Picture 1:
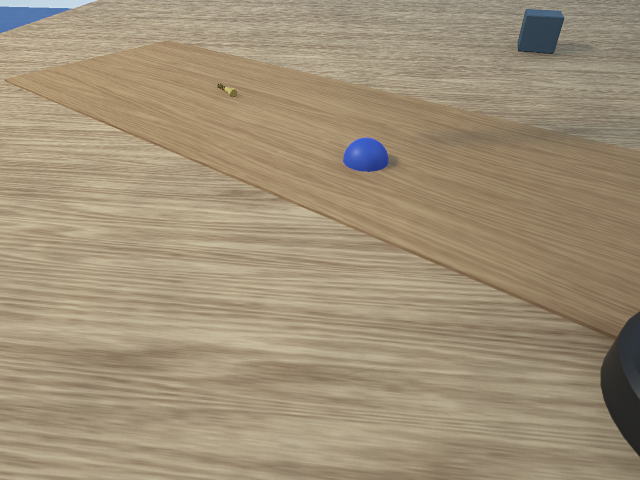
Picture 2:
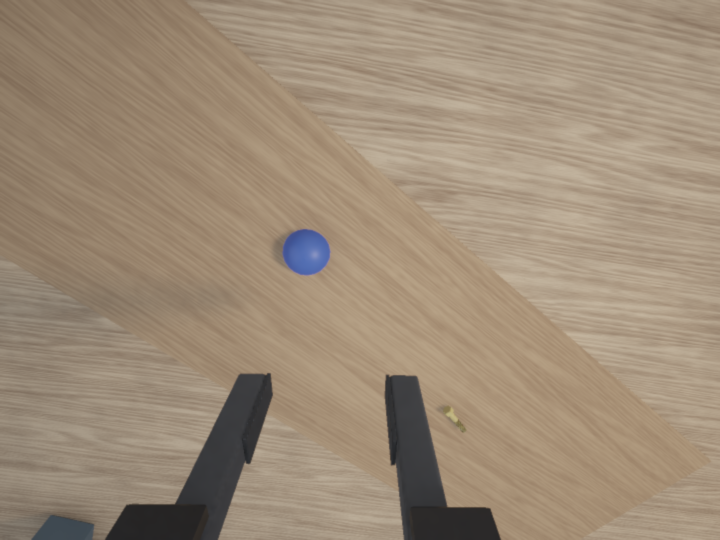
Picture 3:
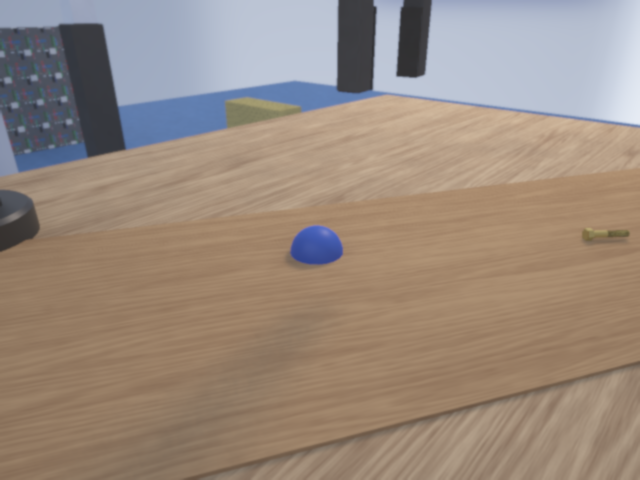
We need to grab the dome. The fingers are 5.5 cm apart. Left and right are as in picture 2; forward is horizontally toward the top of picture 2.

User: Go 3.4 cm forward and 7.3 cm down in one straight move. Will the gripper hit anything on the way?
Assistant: No.
